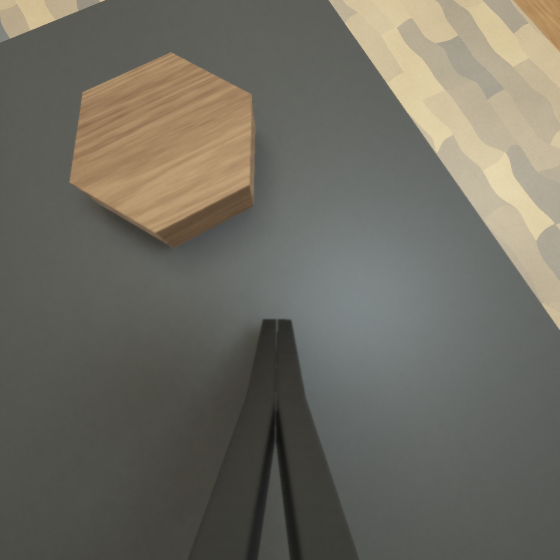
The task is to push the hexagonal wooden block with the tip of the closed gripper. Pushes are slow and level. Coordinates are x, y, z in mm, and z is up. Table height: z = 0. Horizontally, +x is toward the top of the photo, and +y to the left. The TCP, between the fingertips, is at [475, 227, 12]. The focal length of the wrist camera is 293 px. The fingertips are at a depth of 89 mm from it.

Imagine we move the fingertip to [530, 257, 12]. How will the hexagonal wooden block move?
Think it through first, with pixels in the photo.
The push goes from [276, 340] to [185, 173].
In the photo, it goes mostly up.
The center of mass is at [172, 152]. Projected to the push's height, it's at [168, 145].
The push's line passes through the center of mass.
Pushing up, through the center of mass, slides it with almost no turn.
Answer: It slides along with almost no turn.

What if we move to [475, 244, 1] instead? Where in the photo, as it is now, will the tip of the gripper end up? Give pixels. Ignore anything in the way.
[224, 339]

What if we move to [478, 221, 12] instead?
[294, 329]

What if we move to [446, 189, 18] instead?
[415, 447]
